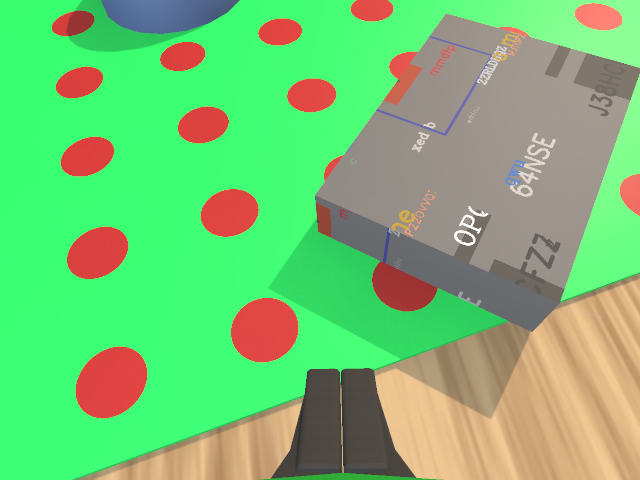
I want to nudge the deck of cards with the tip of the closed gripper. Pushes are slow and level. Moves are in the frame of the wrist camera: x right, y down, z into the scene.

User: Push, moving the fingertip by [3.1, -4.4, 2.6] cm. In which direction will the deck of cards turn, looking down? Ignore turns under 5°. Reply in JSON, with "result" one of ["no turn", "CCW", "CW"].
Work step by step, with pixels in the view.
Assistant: The push goes from [341, 403] to [451, 206].
In the view, it goes mostly up.
The center of mass is at [482, 148]. Projected to the push's height, it's at [485, 141].
The push's line passes through the center of mass.
Pushing up, through the center of mass, slides it with almost no turn.
Answer: {"result": "no turn"}
